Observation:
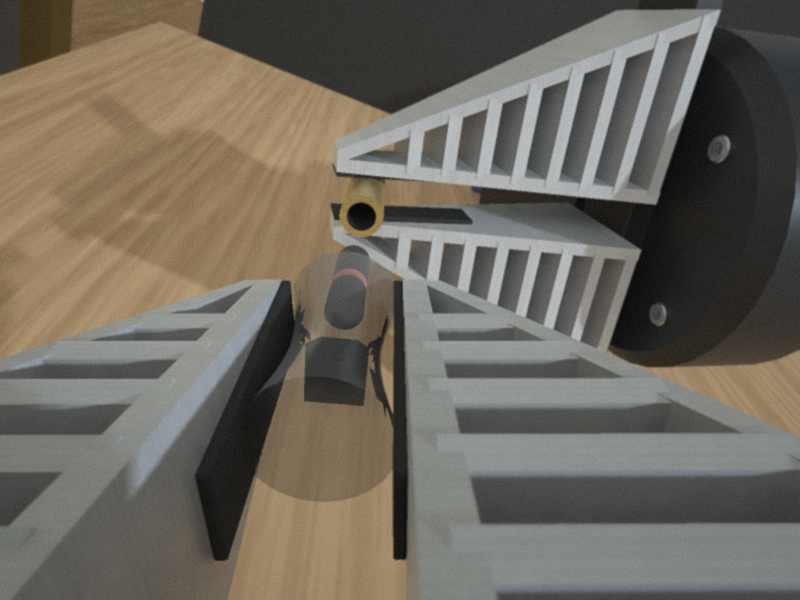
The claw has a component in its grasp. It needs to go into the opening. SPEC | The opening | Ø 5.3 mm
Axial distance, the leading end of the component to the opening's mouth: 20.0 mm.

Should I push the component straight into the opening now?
Yes. It's lined up and straight, so push it straight in.
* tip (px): (353, 259)
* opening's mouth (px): (361, 216)
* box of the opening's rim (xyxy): [346, 202, 376, 230]
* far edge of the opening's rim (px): (358, 230)
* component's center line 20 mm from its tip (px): (340, 329)
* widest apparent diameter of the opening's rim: 30 px
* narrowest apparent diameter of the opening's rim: 28 px
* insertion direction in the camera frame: [-0.01, -0.45, 0.89]
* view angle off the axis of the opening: 18°
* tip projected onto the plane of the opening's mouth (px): (361, 215)
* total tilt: 0°
